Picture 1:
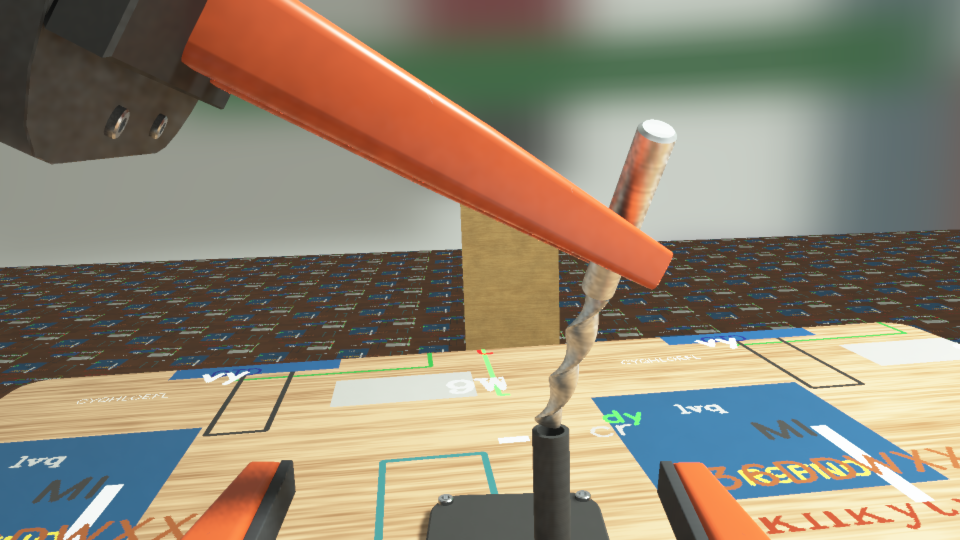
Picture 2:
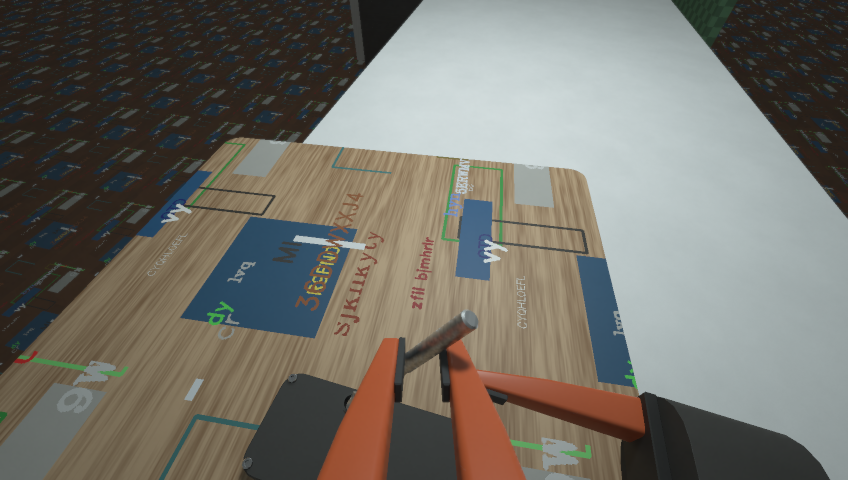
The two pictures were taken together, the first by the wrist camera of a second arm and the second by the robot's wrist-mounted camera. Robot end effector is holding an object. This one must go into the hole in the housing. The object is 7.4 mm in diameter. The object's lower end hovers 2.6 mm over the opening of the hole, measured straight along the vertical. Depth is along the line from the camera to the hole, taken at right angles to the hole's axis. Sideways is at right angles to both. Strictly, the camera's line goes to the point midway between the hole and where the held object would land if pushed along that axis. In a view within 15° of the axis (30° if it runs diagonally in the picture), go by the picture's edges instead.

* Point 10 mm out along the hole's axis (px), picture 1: (550, 395)
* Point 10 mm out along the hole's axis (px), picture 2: (348, 395)
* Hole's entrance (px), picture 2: (351, 402)
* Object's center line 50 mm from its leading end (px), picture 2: (403, 365)
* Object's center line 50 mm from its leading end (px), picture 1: (595, 295)
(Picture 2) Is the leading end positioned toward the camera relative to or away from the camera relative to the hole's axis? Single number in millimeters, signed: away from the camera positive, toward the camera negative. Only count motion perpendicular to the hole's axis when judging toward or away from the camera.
-1.0
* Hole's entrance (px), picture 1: (550, 430)
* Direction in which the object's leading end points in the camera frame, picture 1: [-0.15, 0.72, 0.68]
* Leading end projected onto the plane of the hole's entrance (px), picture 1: (547, 430)
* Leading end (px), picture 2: (350, 402)
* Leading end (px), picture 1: (547, 422)
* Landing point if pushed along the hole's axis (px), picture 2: (351, 404)
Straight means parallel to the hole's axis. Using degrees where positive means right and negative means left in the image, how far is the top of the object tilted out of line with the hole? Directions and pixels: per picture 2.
29°
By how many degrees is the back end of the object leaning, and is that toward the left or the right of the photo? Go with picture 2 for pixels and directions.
29°, toward the right.
